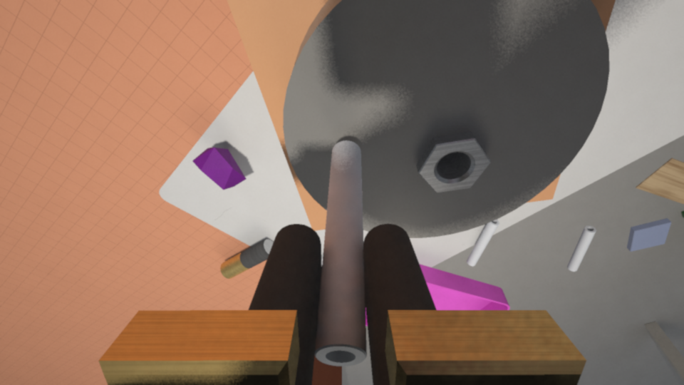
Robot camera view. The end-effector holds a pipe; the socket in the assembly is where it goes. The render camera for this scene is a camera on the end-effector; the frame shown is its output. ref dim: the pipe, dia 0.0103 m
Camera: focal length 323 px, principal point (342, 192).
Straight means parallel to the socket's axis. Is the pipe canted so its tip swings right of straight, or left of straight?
Right
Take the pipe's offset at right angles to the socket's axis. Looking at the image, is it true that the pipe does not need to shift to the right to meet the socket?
No
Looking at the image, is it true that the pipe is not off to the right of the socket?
Yes
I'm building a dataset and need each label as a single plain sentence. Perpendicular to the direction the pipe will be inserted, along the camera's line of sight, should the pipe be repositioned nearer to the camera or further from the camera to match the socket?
It should be repositioned further from the camera.
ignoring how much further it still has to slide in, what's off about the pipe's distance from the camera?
it's too close
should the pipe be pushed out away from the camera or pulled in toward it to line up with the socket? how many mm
pushed out away from the camera, 19.9 mm
